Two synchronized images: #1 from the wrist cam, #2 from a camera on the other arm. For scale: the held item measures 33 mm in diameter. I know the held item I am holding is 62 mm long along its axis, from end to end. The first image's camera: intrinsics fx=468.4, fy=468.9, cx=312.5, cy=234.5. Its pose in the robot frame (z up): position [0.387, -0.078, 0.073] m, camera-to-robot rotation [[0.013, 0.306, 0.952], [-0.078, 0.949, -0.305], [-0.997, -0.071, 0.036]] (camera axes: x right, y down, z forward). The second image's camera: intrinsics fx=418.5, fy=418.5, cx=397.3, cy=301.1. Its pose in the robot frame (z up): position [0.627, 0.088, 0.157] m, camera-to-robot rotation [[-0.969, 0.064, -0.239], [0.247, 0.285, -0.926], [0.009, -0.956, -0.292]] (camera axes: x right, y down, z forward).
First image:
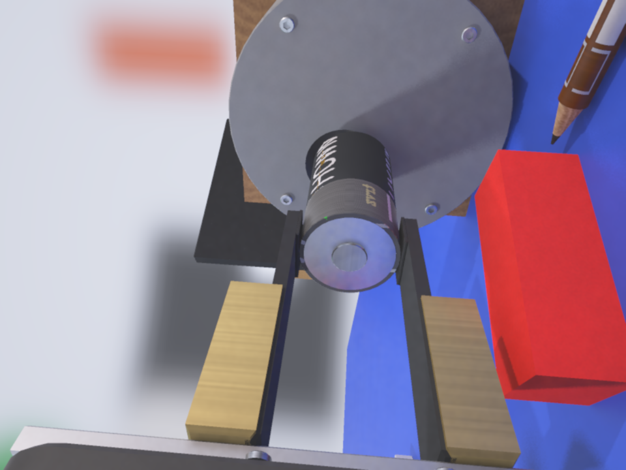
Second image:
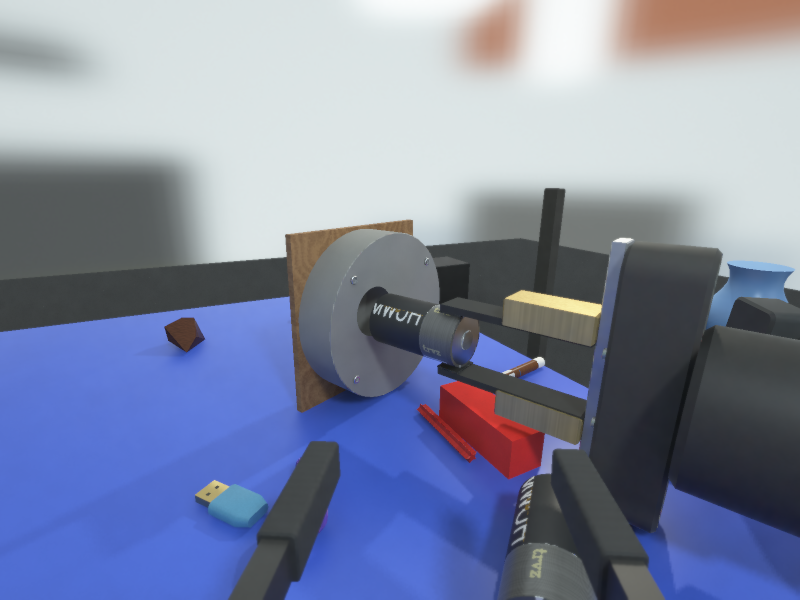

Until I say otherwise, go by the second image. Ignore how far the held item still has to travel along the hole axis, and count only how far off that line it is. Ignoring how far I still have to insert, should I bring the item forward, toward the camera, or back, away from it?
I should bring it forward.
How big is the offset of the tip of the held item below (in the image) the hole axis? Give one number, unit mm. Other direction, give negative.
2
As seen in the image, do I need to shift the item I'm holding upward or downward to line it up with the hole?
upward
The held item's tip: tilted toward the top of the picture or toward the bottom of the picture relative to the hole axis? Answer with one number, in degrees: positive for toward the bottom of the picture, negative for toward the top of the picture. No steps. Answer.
0
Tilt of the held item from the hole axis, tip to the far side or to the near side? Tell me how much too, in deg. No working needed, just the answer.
0°
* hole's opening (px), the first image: [343, 165]
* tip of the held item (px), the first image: [351, 167]
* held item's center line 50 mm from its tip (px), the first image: [349, 235]
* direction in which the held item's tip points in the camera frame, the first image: [0.08, -0.59, 0.81]
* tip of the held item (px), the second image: [385, 317]
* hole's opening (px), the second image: [374, 311]
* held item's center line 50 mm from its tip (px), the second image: [449, 335]
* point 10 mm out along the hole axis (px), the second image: [386, 314]
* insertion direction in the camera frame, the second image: [-0.77, -0.19, 0.60]
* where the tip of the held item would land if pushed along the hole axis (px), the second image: [377, 315]
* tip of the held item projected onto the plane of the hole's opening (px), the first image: [351, 159]
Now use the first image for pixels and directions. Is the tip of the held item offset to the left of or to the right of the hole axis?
right
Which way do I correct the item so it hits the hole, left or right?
left
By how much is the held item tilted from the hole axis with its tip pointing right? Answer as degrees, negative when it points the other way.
1
